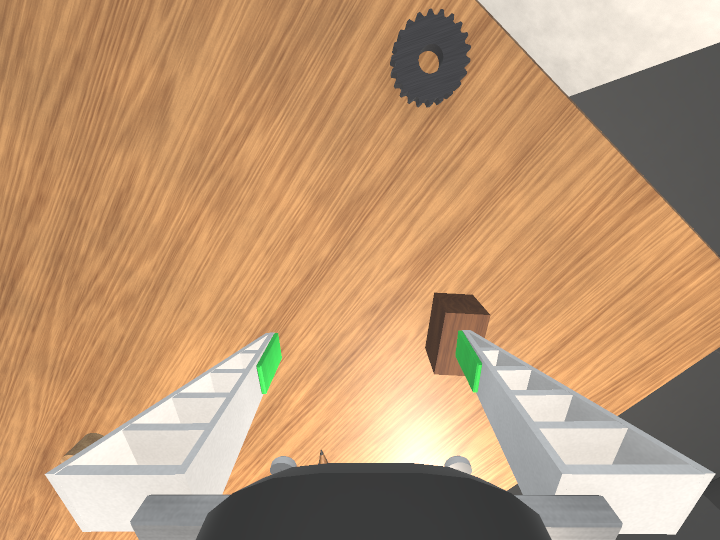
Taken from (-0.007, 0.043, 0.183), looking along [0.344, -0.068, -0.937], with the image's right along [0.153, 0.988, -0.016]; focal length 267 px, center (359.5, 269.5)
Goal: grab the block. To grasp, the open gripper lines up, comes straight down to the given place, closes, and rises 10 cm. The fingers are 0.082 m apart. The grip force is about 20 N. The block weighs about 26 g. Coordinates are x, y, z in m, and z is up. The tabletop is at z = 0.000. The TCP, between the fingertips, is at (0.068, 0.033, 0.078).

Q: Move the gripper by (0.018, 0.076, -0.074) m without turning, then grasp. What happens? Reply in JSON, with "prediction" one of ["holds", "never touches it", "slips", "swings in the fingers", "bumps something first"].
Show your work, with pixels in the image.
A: Open fingertips: (416, 291) and (529, 289)
Their height above the table: 0.004 m
Way in: clear.
The fingers overlap it by 0.027 m from their tips.
They meet a corner or a slope.
That's too steep for friction to hold.
Answer: {"prediction": "slips"}

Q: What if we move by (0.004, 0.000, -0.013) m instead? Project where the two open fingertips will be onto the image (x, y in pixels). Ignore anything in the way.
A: (289, 337) and (448, 335)

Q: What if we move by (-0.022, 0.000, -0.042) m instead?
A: (291, 270) and (432, 267)

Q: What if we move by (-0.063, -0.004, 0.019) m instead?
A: (201, 221) and (456, 215)

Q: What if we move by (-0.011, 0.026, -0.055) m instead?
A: (341, 274) and (470, 271)

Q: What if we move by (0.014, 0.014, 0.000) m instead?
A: (316, 365) and (487, 363)

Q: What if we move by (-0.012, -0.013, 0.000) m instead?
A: (247, 327) and (427, 324)

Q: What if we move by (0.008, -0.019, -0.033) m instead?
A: (269, 325) and (406, 323)
